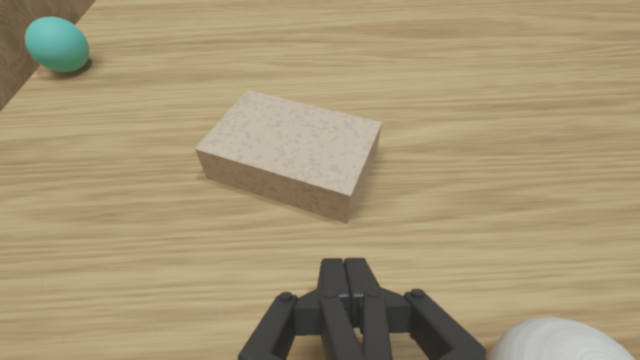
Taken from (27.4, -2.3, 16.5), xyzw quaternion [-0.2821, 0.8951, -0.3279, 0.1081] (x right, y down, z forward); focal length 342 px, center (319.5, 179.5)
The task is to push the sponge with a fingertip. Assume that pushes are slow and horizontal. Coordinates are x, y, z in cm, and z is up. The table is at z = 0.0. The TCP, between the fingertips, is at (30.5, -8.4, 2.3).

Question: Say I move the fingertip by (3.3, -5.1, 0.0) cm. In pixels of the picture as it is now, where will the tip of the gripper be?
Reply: (343, 169)

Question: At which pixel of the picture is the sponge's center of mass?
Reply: (292, 150)

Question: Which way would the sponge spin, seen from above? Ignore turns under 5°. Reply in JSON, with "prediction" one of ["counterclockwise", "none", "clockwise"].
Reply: {"prediction": "counterclockwise"}

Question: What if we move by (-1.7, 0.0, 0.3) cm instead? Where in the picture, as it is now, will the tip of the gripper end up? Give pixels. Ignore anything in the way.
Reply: (379, 290)

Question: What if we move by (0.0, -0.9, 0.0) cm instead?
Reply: (354, 256)

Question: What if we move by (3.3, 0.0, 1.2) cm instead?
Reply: (283, 221)

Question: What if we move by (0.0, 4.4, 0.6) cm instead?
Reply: (279, 355)

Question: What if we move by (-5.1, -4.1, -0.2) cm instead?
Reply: (486, 263)

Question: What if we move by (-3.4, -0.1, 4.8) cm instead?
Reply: (447, 258)

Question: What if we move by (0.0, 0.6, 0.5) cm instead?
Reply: (336, 277)
